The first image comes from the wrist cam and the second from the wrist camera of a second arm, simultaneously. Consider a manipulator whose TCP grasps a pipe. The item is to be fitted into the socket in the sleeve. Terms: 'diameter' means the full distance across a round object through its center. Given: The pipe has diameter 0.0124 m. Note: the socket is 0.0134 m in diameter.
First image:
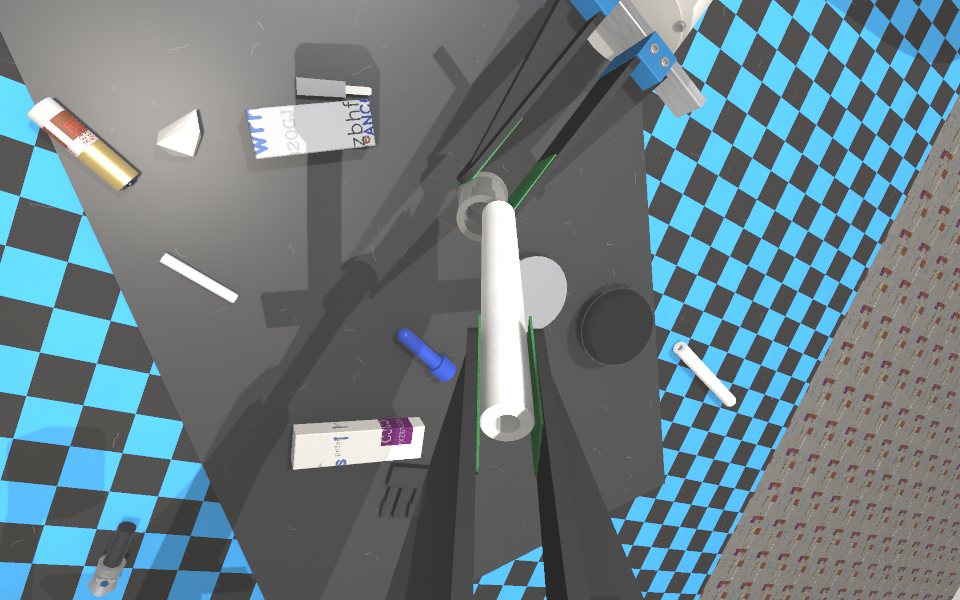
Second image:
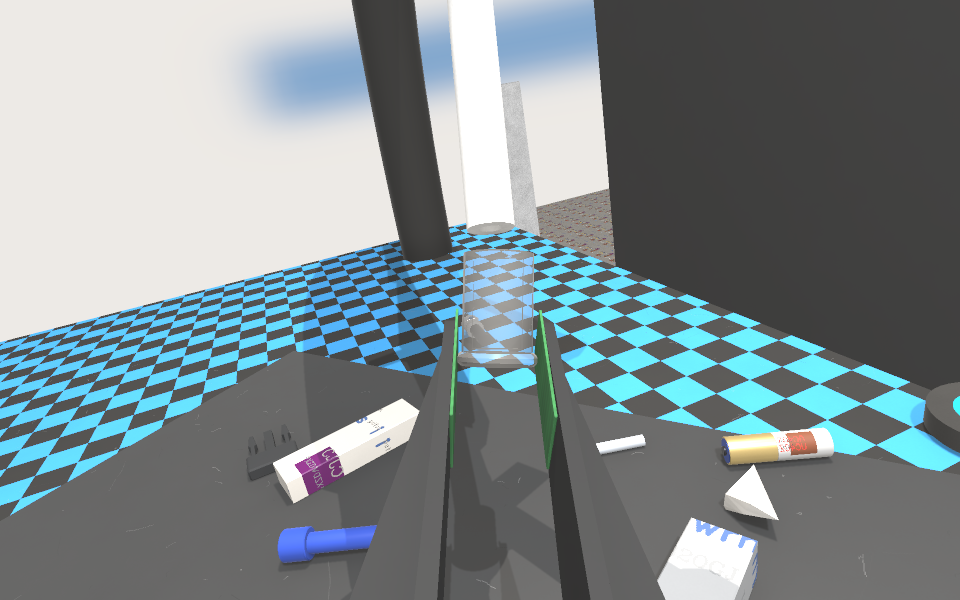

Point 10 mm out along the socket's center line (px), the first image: [480, 227]
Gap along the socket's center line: 6 mm
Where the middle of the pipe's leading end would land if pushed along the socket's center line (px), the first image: [498, 211]
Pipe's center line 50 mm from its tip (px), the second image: [474, 47]

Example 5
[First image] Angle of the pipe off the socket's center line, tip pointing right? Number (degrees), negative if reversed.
-1

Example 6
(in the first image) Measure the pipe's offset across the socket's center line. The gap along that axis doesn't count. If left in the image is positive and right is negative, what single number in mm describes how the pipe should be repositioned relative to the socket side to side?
+7 mm

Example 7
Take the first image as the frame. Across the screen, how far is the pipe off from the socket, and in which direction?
7 mm to the right

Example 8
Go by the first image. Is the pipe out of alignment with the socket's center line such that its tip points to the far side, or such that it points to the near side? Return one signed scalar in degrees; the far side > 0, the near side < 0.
-7

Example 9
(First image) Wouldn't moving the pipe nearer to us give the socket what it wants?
No

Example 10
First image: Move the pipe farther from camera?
Yes
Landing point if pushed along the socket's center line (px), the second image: [490, 250]
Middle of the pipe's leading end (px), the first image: [498, 215]
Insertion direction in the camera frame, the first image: [0.03, -0.47, 0.88]
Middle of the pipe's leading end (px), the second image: [490, 228]
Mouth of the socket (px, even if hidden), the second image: [498, 254]
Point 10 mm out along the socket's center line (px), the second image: [499, 217]
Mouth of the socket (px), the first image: [480, 218]
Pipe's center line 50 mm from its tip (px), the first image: [501, 290]
